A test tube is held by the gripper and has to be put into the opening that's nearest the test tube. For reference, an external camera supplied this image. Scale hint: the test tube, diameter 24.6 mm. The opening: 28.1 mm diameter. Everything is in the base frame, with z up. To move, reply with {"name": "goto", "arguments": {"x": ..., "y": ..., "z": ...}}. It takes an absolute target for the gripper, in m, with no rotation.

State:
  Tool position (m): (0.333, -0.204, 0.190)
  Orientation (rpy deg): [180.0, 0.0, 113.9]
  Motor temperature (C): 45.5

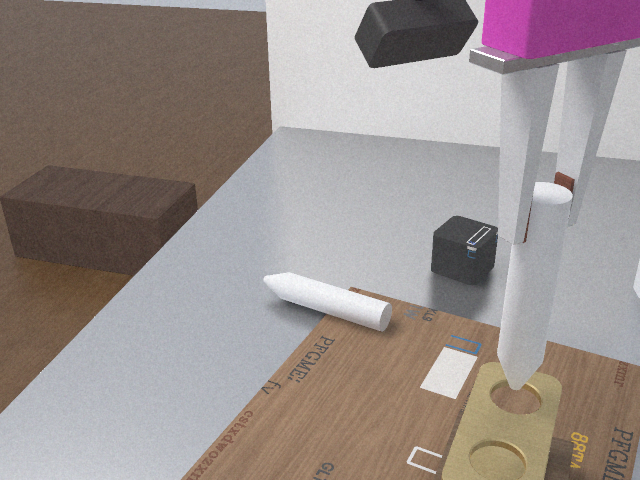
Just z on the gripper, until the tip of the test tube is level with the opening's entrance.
{"name": "goto", "arguments": {"x": 0.333, "y": -0.204, "z": 0.182}}
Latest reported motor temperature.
45.5 C
